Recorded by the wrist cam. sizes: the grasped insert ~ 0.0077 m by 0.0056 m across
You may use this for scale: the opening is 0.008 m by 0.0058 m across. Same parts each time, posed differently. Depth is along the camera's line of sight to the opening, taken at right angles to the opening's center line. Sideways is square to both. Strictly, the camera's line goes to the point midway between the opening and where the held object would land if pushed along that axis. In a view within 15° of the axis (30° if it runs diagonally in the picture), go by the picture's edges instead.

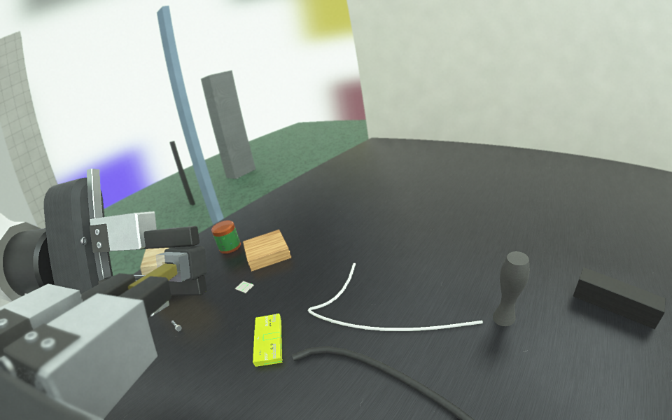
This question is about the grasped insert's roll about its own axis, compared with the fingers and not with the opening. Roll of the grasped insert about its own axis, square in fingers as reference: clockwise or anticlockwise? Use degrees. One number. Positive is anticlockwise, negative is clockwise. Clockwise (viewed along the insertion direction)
0
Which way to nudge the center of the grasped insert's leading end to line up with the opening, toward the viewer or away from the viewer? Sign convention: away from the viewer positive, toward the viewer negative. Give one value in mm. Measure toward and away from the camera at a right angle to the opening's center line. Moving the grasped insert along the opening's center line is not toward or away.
2
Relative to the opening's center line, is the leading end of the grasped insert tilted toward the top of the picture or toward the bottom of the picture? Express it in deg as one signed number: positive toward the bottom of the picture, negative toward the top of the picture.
-8
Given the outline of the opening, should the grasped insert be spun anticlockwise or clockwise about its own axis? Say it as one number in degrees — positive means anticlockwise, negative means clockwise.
2
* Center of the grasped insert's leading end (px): (170, 269)
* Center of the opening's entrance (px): (168, 268)
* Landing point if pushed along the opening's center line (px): (171, 268)

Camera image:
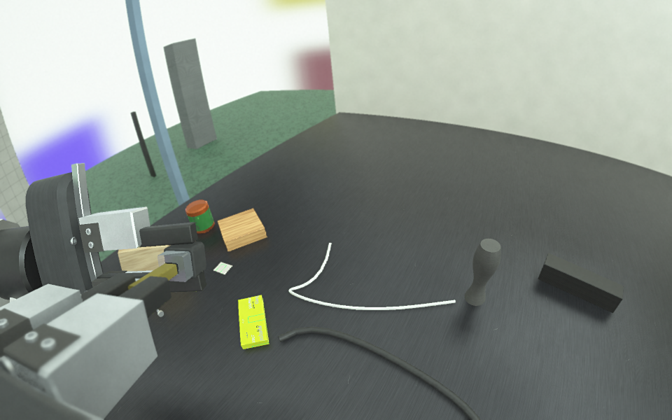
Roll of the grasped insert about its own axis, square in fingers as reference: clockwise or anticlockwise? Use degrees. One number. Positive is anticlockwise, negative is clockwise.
0
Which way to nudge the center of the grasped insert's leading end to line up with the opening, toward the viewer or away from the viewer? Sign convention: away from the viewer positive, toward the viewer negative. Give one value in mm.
0
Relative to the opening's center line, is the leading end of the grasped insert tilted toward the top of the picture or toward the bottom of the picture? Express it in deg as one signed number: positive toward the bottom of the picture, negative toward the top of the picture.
0
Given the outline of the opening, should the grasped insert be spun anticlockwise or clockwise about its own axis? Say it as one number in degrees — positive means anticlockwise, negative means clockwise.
0
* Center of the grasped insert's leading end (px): (170, 269)
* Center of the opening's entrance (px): (171, 268)
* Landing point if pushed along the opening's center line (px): (171, 268)

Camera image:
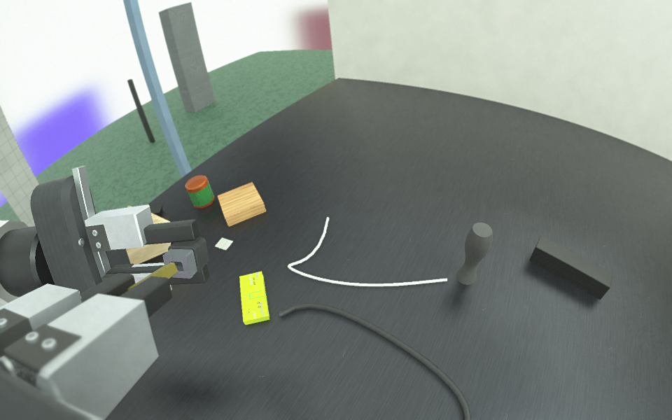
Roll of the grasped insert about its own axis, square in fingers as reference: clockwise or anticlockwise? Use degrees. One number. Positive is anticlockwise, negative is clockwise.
19
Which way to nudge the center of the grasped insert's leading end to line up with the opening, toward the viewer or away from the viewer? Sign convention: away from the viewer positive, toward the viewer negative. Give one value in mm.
6
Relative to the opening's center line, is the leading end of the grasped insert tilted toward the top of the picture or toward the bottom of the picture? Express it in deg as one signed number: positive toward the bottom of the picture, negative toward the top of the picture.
6
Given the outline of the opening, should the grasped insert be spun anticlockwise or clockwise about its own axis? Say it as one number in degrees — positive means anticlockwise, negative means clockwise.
-19
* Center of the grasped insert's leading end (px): (170, 269)
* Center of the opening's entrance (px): (176, 266)
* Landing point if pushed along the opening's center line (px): (180, 259)

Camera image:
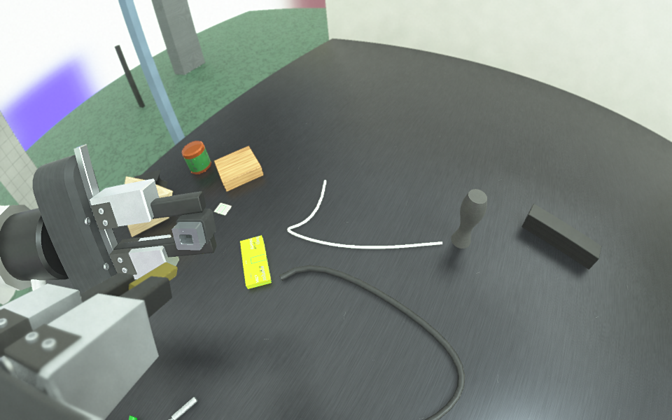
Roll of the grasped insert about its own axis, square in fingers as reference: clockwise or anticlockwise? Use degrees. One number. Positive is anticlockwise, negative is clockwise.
-20
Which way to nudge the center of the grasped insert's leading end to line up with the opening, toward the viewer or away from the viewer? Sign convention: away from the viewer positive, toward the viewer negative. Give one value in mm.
-3
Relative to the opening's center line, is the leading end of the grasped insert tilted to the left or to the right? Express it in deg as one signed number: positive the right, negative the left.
12
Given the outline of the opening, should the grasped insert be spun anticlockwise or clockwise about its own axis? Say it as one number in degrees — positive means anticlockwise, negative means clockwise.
20
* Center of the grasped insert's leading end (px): (170, 269)
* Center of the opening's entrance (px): (186, 239)
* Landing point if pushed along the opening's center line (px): (187, 245)

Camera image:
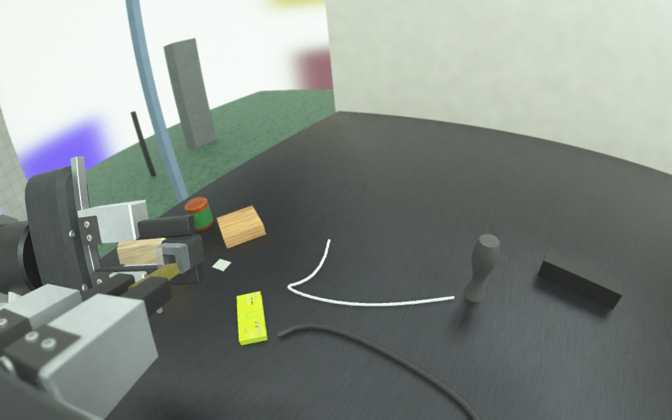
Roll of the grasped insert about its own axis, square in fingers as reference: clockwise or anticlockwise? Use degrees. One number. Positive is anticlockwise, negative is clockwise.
11
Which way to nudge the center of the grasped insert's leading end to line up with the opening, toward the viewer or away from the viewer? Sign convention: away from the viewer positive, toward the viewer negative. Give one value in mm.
0
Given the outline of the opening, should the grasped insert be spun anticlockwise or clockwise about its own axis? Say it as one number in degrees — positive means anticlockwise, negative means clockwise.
-11
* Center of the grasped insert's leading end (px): (172, 269)
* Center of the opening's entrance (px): (168, 260)
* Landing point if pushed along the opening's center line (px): (174, 268)

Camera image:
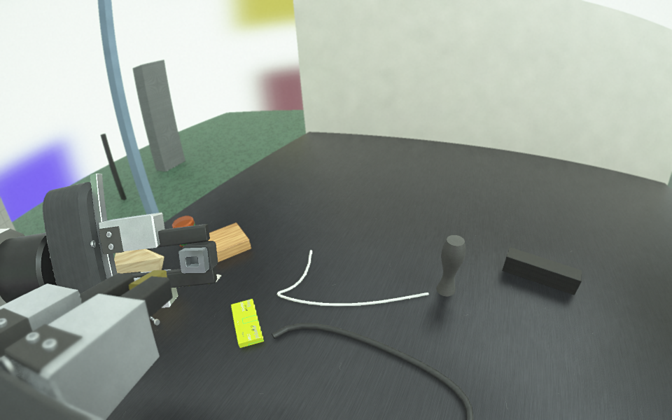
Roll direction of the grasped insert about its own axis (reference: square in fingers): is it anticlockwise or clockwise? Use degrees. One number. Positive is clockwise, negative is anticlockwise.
-1
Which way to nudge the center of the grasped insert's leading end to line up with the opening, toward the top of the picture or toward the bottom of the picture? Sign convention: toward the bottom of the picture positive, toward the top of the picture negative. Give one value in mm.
-1
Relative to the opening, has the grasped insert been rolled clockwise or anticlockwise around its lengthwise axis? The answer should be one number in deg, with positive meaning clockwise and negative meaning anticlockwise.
1
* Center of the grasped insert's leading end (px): (159, 275)
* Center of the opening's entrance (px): (191, 261)
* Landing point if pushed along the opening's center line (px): (179, 262)

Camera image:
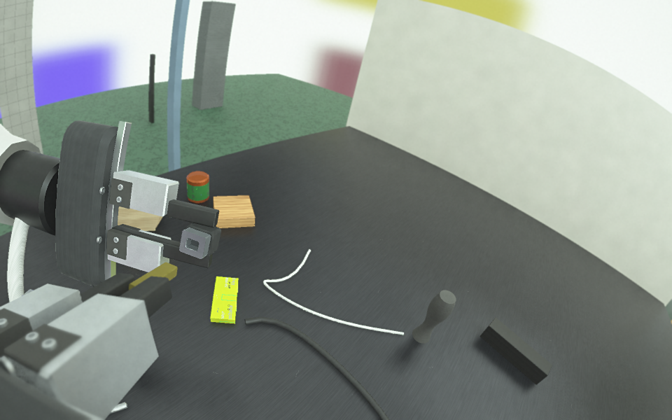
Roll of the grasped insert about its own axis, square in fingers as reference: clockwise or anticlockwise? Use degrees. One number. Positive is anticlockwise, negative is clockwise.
-18
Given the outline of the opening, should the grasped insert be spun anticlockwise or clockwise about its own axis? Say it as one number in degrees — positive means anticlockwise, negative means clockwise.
0
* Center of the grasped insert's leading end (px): (170, 269)
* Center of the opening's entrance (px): (192, 244)
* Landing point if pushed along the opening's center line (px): (193, 253)

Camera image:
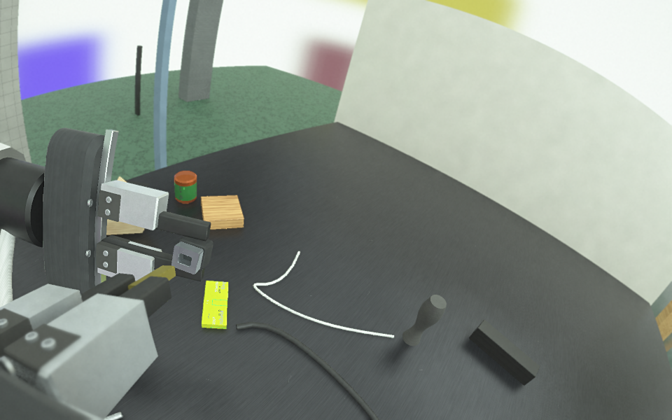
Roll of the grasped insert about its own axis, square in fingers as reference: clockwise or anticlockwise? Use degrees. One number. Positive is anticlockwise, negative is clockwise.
0
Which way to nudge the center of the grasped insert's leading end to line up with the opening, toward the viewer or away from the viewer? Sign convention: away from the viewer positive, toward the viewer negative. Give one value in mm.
1
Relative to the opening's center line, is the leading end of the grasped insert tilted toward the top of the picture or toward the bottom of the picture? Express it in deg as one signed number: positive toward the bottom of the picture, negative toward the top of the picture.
4
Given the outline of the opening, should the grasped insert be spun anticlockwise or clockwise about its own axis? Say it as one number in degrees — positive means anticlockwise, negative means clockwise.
-19
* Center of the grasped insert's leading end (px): (168, 270)
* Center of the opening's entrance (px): (184, 260)
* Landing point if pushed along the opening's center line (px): (184, 257)
